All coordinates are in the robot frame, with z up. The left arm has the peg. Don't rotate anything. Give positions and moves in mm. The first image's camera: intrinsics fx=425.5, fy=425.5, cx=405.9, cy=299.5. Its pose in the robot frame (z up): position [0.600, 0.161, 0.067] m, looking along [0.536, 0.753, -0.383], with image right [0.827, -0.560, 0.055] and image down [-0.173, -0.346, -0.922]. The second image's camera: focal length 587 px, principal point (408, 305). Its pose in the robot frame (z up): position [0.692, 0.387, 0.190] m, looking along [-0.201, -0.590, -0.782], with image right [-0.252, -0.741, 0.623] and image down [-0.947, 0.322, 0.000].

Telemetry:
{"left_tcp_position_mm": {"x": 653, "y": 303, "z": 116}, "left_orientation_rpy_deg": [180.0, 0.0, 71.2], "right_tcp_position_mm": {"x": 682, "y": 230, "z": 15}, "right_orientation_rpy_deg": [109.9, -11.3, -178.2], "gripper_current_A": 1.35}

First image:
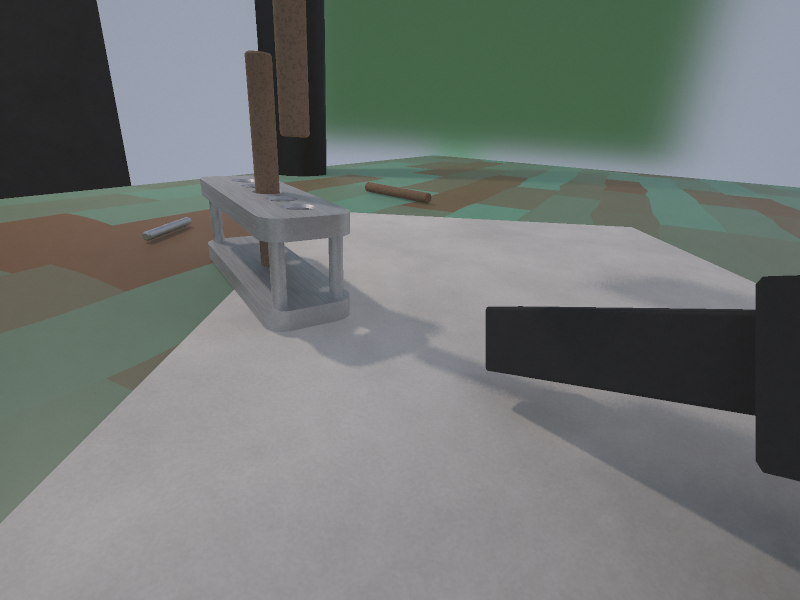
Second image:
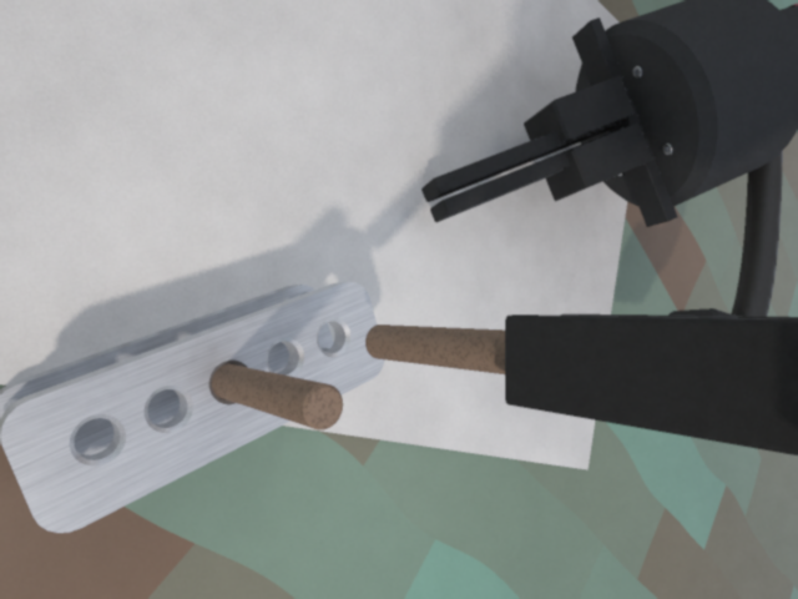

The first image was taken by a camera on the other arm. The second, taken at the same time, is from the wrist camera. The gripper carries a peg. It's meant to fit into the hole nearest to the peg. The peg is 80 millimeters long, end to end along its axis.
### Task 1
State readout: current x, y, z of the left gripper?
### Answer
{"x": 653, "y": 303, "z": 116}
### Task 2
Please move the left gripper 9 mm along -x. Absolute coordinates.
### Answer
{"x": 644, "y": 303, "z": 116}
